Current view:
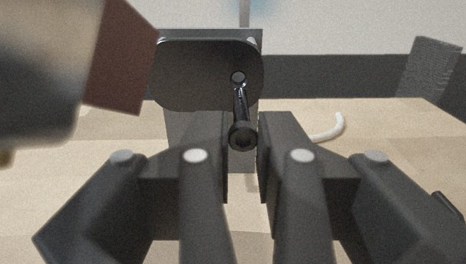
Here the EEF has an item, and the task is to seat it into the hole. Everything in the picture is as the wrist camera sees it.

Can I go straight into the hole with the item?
Yes. It's lined up and straight, so guide it straight in.
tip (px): (239, 93)
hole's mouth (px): (238, 79)
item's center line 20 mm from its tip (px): (241, 112)
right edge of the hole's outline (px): (245, 78)
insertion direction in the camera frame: [0.00, -0.54, 0.84]
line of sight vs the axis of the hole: 18°
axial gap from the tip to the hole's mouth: 18.9 mm
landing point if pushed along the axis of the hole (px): (238, 79)
